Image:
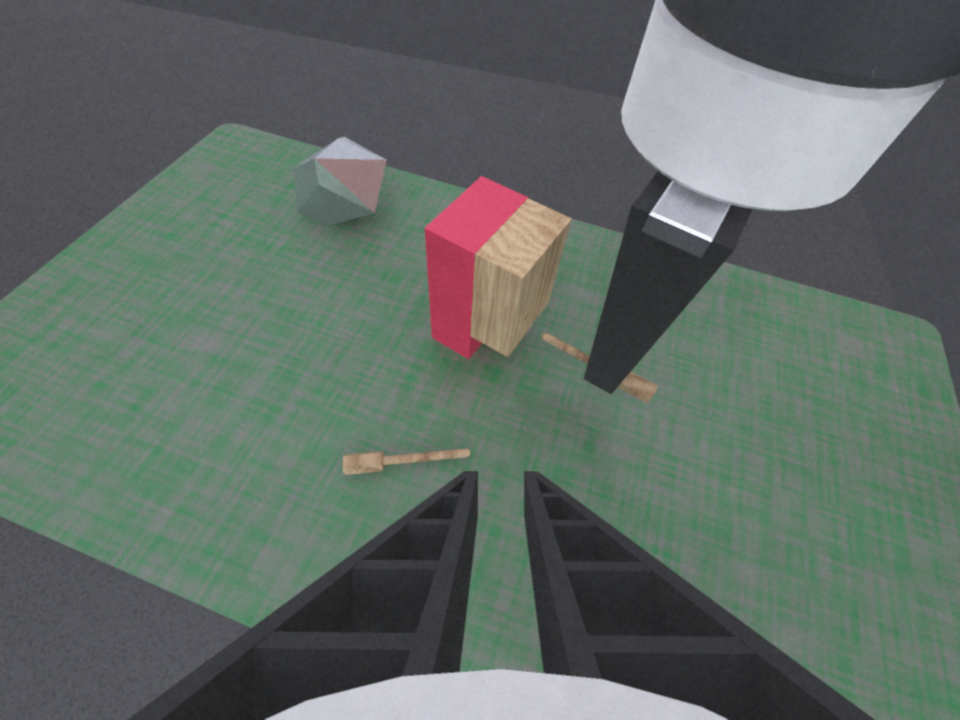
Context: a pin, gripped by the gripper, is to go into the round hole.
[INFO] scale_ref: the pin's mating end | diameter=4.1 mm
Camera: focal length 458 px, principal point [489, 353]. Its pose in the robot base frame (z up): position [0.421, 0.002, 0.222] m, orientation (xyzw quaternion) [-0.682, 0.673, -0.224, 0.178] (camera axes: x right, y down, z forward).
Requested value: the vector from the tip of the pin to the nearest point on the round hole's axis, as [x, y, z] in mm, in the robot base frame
[-1.7, 1.1, 7.4]
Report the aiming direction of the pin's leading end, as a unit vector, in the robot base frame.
[0.54, 0.84, 0.00]
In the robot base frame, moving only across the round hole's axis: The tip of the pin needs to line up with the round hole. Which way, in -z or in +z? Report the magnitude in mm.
+z, 7.4 mm
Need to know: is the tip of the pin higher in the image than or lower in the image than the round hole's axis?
Lower
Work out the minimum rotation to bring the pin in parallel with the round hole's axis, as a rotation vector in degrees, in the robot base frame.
[0, 0, 0]
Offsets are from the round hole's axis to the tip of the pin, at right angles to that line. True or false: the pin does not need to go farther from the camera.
True
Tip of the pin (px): [542, 335]
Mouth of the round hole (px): [525, 319]
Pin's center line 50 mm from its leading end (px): [632, 383]
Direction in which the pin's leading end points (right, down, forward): [-0.84, -0.48, 0.25]
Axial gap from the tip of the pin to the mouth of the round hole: 10.0 mm
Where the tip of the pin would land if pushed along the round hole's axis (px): [525, 325]
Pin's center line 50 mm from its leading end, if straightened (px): [632, 383]
